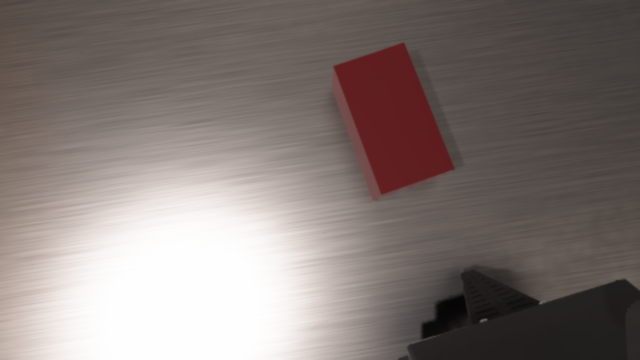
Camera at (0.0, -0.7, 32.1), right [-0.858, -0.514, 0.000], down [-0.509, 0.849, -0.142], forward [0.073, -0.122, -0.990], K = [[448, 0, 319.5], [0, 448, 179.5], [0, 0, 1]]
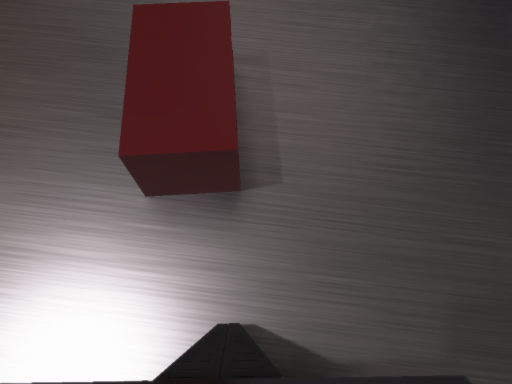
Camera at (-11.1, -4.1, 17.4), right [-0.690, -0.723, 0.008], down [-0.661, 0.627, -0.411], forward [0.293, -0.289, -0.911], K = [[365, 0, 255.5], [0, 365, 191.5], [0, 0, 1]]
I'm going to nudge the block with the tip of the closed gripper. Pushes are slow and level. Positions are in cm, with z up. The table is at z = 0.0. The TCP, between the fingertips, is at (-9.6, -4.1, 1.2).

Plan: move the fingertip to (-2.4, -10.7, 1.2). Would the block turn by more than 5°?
Yes.

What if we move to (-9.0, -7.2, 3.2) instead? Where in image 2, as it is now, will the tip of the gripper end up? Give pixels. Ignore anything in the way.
(272, 256)
